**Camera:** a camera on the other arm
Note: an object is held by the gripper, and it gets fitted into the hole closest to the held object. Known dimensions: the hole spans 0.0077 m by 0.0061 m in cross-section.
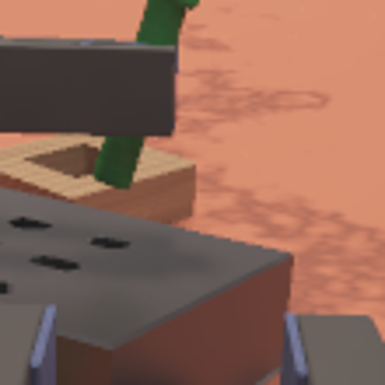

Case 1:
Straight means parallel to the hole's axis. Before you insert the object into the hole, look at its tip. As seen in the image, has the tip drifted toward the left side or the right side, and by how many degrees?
The left side, 14.3 degrees

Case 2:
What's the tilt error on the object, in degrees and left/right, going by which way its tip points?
14.3° left

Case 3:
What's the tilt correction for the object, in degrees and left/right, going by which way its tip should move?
14.3° right
